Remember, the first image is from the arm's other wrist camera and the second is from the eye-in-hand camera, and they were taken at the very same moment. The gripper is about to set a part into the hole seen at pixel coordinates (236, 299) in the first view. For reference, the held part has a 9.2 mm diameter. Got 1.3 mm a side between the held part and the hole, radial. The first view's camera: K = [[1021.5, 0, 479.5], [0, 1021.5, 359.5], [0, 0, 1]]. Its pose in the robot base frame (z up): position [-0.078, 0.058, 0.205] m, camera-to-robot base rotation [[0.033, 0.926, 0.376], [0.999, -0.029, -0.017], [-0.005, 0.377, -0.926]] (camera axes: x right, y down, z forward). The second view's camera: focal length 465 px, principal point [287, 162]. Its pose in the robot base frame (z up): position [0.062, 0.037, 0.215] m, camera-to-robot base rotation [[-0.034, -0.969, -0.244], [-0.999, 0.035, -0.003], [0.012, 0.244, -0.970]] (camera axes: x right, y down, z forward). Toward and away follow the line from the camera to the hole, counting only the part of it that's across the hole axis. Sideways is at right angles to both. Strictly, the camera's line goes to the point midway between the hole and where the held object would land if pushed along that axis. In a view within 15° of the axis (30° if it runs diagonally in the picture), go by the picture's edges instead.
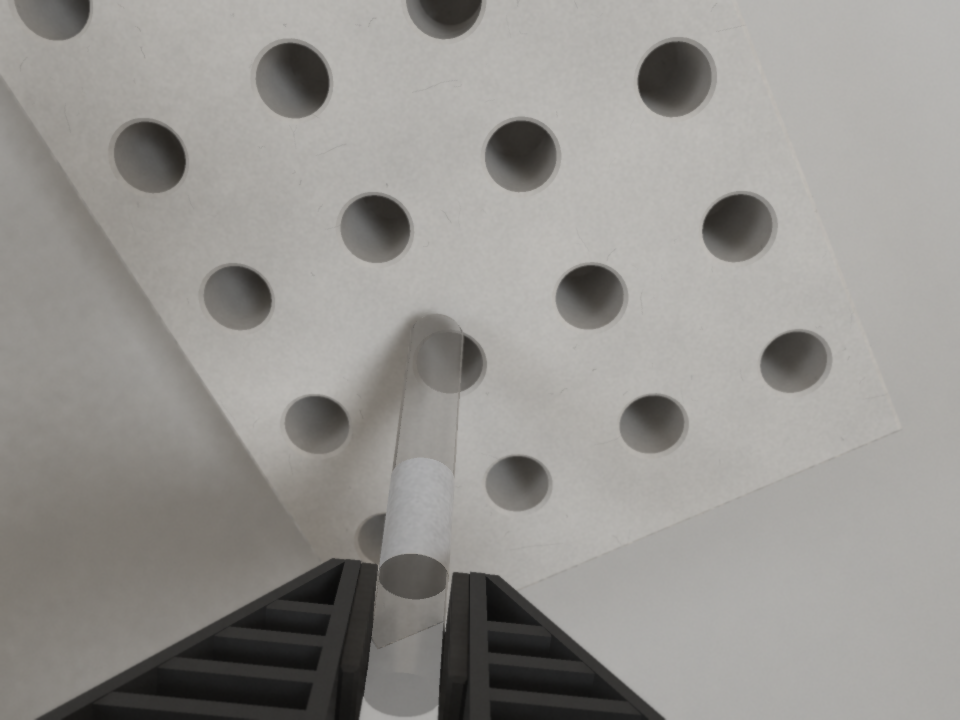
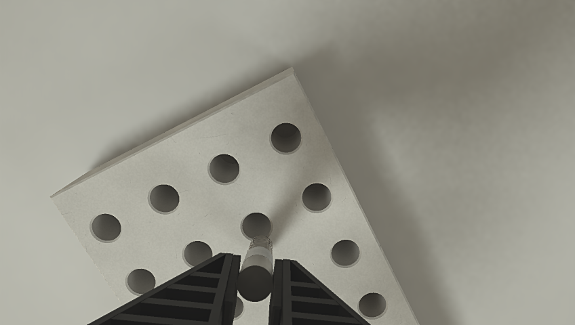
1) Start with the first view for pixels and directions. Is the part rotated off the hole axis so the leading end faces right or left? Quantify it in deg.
Left, 5 deg
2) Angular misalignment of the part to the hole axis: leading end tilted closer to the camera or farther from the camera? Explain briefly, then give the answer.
Leading end at [437, 333]
50 mm back along its center line: [415, 560]
If it were straight, that would be at [419, 472]
The difference has a component of 92.6 px farther from the camera
At about 6.78 px/mm, that's 92.6 / 6.78 = 13.7 mm
Its rear end leans asin(13.7 / 50) = 16° that way, so its leading end points closer to the camera
Answer: Closer
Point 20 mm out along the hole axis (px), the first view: [207, 341]
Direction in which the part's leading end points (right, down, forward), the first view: [0.03, -0.63, 0.78]
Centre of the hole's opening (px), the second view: [345, 253]
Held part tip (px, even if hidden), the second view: [261, 246]
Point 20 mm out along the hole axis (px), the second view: [352, 276]
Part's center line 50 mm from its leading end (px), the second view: [257, 268]
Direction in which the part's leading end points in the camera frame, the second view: [-0.03, 0.05, 1.00]
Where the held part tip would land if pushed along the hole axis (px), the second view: [261, 243]
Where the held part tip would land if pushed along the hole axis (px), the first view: [437, 326]
